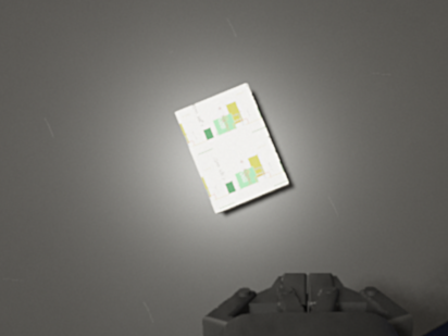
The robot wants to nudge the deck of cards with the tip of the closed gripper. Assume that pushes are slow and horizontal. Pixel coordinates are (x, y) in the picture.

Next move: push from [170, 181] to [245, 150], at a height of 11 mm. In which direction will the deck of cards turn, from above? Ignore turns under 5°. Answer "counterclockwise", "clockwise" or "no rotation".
counterclockwise
